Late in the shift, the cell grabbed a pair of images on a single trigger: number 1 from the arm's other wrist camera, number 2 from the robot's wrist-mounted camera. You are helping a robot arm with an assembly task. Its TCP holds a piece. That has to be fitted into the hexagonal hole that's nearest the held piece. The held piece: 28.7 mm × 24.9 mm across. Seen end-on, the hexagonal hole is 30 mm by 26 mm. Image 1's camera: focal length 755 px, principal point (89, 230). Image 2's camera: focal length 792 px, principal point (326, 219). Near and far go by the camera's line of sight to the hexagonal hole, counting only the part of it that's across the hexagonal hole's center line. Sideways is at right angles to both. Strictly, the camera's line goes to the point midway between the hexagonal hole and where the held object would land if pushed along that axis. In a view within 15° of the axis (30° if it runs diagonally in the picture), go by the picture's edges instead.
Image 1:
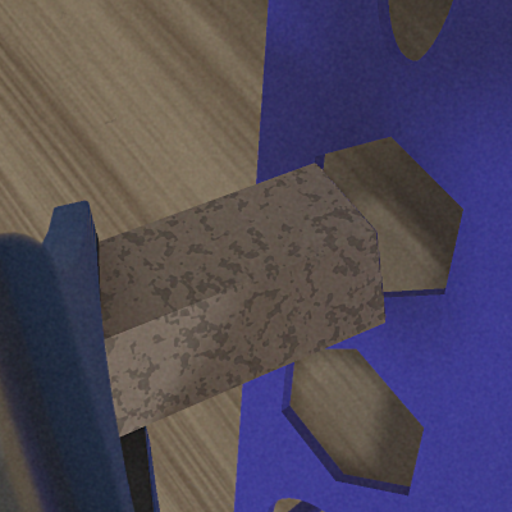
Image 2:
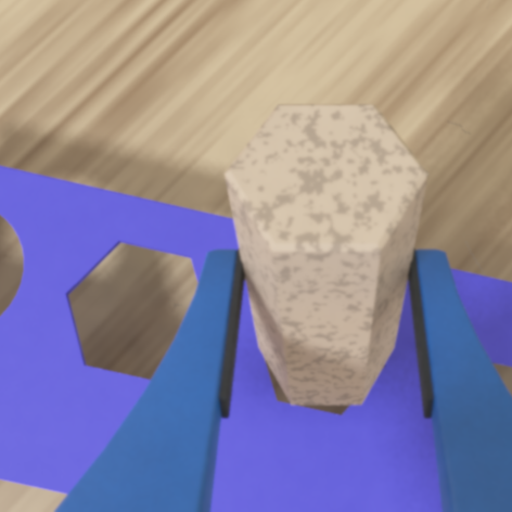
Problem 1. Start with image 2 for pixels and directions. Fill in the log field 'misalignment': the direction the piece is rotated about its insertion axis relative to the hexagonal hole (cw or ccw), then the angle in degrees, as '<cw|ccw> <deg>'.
ccw 12
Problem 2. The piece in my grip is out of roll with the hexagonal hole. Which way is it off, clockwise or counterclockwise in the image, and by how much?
Counterclockwise, by 12°.
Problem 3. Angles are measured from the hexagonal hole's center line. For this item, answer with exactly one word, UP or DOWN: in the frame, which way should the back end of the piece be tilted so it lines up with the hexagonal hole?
DOWN
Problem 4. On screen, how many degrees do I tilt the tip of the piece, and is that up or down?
18°, up
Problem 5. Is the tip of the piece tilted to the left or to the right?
The tip is tilted to the right.
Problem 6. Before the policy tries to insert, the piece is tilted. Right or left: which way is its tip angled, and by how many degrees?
Right, 4 degrees
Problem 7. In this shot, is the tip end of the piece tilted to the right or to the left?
It's tilted to the right.
